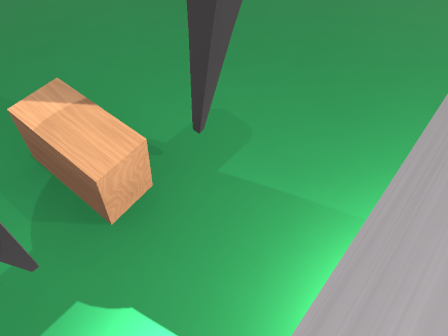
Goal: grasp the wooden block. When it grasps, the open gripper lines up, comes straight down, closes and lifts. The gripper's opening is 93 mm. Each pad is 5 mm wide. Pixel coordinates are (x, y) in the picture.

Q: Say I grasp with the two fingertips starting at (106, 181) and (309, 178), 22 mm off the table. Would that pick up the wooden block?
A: No
